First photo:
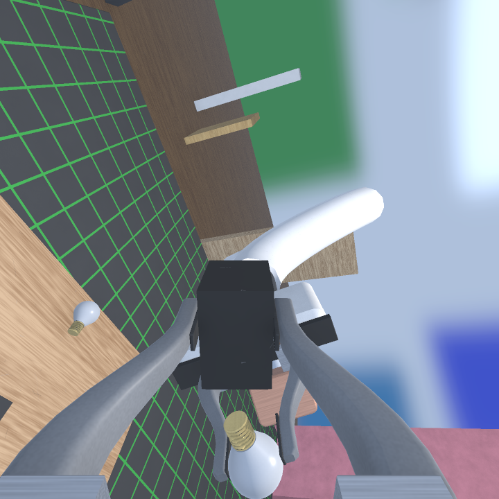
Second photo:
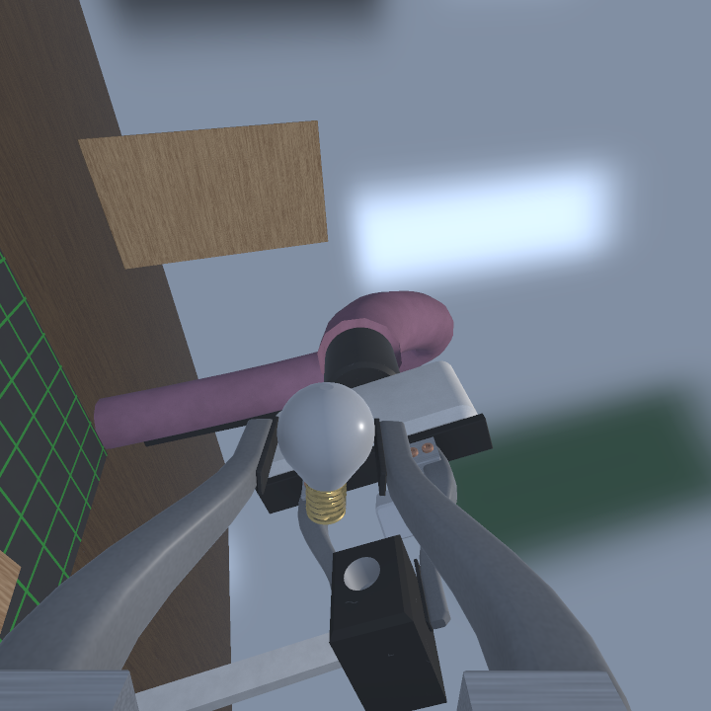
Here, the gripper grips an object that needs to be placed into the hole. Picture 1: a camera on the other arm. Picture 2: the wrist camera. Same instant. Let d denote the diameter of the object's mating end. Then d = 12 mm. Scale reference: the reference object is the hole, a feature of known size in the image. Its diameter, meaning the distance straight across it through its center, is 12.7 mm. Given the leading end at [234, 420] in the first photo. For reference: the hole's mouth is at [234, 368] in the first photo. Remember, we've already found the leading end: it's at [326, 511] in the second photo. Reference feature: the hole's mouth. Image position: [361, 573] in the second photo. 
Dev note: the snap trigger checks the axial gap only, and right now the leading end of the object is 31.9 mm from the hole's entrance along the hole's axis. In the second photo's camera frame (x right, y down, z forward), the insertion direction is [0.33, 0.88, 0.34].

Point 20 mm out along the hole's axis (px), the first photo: [235, 407]
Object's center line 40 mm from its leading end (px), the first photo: [264, 481]
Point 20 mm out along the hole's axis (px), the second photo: [341, 528]
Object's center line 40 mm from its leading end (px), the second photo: [326, 389]
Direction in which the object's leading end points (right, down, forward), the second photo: [-0.03, 0.93, 0.36]
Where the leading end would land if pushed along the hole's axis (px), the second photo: [360, 586]
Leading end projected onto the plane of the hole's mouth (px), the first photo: [233, 361]
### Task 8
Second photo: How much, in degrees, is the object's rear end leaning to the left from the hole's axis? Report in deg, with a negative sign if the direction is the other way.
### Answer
-19
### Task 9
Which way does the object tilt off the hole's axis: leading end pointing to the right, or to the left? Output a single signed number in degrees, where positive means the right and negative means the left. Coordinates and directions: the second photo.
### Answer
-19
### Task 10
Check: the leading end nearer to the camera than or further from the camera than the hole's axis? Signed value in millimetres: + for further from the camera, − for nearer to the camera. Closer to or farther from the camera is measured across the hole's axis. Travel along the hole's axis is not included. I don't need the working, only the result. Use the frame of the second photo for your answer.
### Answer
-4.5
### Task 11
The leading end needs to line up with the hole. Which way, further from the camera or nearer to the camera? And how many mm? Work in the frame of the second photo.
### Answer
Further, 4.5 mm
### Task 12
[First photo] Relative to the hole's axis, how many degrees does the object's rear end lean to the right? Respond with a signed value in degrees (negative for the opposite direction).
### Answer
21
